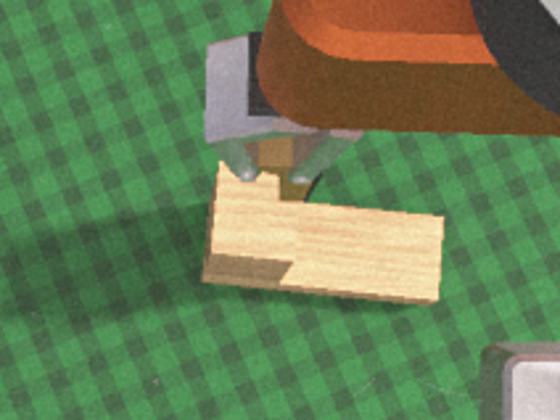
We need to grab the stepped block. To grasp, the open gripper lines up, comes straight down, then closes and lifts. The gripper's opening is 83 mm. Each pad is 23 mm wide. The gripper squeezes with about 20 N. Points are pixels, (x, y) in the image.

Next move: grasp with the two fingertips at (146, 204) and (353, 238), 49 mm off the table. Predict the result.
It's held firmly, and lifts cleanly.
